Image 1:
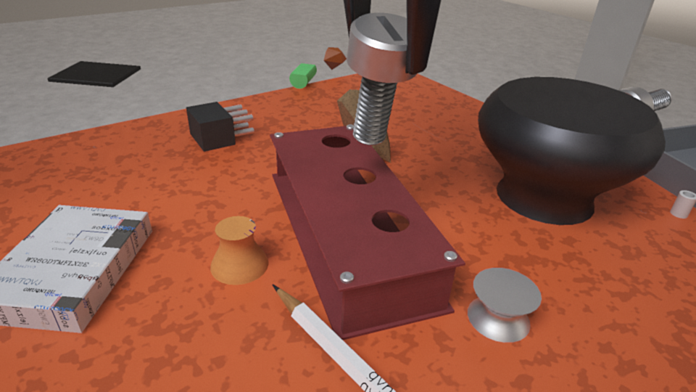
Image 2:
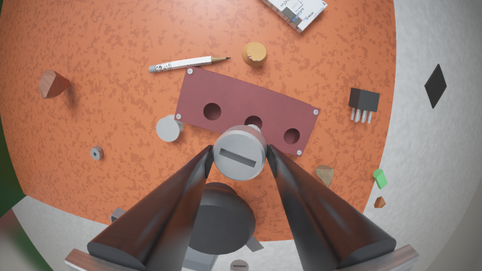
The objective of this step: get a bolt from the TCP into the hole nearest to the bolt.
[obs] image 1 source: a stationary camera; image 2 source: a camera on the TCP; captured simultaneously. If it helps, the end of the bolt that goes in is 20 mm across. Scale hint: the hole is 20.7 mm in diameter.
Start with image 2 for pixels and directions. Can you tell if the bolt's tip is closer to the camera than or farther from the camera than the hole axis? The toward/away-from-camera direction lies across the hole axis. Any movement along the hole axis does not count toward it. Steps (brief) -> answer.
Image 2: tip at (251, 133), hole at (253, 124)
Image 1: tip at (369, 135), hole at (359, 175)
Let g be the gap along the axis, d the offset away from image 2's camera, and s the offset to the right in image 2
s ≈ -3.9 mm
In image 2 it looks 8.8 mm out along the axis: 0.26 g + 0.96 d + 0.03 s = 8.8
In image 1 it looks 23.8 mm out along the axis: 0.86 g + 0.41 d + 0.31 s = 23.8
Solving: g = 28.3 mm, d = 1.6 mm
Answer: Farther
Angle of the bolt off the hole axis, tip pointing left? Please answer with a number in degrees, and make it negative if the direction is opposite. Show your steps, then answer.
Tip at (251, 133)
50 mm back along its center line: (242, 150)
If it were straight, that would be at (255, 153)
The difference has a component of 12.4 px left
At about 1.31 px/mm, that's 12.4 / 1.31 = 9.5 mm
Its rear end leans asin(9.5 / 50) = 11° that way, so its tip points right
Answer: -11
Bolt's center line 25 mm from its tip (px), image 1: (375, 99)
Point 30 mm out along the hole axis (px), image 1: (362, 131)
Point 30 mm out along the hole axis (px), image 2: (255, 132)
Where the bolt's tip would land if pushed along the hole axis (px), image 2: (250, 126)
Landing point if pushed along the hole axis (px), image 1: (366, 177)
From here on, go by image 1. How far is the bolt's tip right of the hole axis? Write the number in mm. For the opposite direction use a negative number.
4.0
